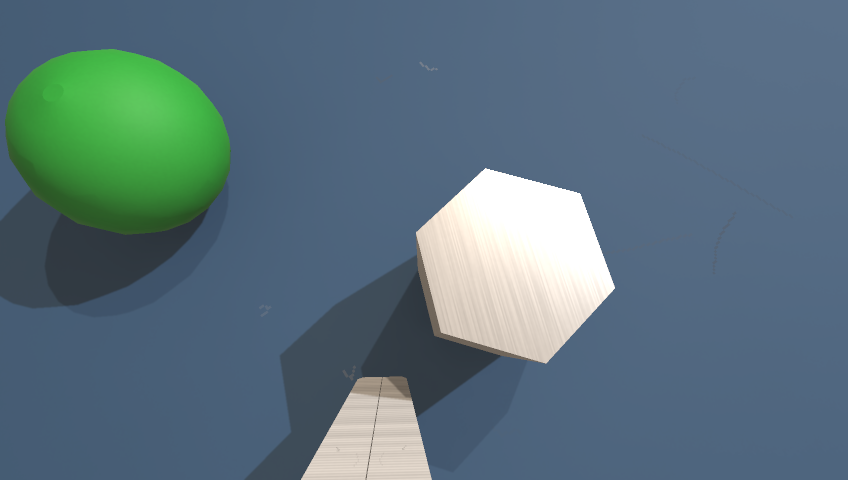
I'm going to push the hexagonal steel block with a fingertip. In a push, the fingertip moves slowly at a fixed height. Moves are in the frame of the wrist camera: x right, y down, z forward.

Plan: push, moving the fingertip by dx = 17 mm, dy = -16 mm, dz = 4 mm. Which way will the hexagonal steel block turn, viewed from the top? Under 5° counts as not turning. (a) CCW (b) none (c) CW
b
